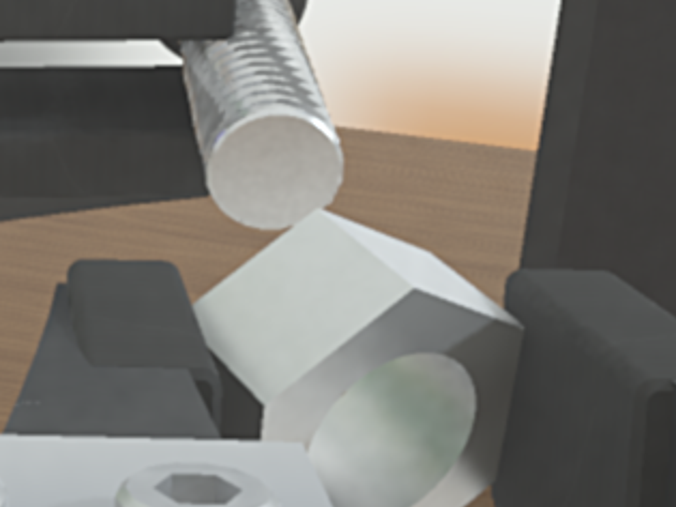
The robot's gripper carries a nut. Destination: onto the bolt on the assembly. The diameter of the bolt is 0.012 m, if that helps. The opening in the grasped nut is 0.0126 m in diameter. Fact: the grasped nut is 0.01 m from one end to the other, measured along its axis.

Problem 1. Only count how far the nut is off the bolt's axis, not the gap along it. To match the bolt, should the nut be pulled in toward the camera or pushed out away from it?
Pushed out
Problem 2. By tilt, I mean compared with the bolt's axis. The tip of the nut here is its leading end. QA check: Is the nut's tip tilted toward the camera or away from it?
The tip is tilted 8° toward the camera.
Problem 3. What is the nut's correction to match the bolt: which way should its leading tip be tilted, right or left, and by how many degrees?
Right, 24 degrees
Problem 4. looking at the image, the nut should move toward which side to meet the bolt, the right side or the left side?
the right side
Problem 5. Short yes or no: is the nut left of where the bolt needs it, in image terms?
Yes
